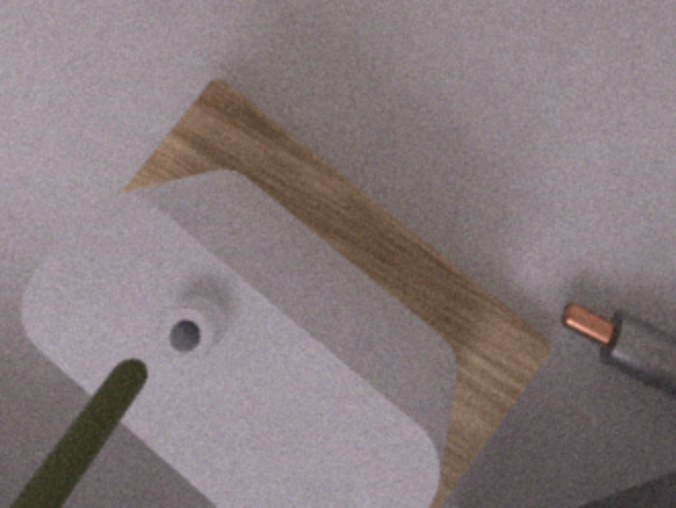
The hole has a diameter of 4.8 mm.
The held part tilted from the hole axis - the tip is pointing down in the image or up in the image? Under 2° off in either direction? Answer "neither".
up

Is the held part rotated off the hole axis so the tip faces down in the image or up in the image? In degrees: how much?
up, 21.7°

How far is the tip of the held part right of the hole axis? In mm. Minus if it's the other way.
1.2

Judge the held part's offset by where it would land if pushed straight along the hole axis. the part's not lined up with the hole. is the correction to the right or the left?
to the left

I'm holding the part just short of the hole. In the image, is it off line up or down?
up

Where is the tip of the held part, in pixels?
[137, 364]

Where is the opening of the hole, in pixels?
[185, 336]

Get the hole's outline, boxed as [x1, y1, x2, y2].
[169, 319, 200, 352]

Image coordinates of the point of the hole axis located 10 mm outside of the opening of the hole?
[149, 362]

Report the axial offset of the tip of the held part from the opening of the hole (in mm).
15.2 mm

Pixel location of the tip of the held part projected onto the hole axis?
[127, 378]

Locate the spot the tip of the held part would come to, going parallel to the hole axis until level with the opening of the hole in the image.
[193, 324]
